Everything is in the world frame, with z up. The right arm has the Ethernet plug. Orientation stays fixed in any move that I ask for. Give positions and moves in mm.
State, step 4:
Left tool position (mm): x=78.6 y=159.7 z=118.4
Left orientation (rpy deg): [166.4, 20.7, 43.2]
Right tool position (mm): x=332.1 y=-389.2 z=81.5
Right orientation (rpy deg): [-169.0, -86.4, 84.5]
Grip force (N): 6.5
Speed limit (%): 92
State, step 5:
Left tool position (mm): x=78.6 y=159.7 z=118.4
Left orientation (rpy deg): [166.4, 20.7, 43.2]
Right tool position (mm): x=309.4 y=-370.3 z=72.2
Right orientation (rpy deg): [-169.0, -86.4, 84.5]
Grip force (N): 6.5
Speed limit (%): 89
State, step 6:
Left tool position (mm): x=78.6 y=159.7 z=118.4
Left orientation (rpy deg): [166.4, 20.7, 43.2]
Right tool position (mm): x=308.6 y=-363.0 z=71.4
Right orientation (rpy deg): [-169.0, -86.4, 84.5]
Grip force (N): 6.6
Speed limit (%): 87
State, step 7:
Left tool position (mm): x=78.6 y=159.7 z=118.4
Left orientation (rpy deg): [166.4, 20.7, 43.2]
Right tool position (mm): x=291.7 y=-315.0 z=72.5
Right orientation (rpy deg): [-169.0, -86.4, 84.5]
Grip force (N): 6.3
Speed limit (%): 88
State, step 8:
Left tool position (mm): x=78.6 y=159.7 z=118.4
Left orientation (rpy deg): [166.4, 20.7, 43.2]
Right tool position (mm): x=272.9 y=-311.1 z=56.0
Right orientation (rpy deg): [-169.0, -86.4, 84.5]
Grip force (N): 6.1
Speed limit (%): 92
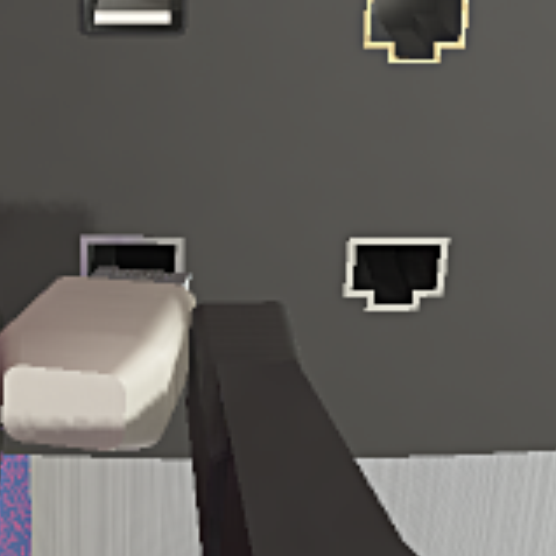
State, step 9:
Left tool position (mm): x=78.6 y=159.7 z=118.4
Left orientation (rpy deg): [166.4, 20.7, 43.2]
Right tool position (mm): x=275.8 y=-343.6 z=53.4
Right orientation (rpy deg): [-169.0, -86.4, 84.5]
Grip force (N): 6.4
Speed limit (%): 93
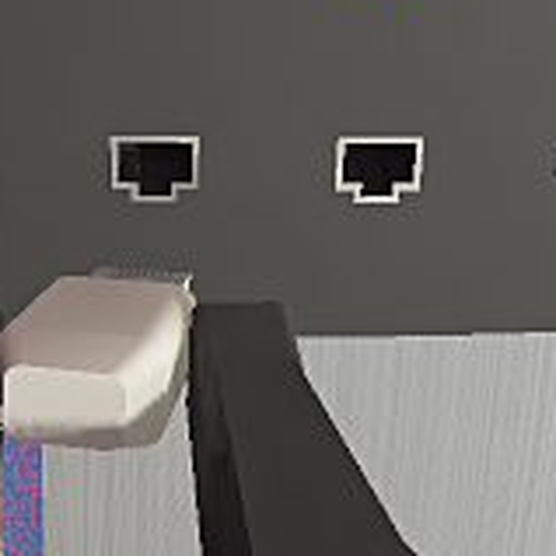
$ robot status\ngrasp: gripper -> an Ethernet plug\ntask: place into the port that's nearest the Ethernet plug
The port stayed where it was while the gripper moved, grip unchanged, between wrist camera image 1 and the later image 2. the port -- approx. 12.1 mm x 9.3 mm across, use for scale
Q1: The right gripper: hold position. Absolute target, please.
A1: x=275.8 y=-343.6 z=53.4
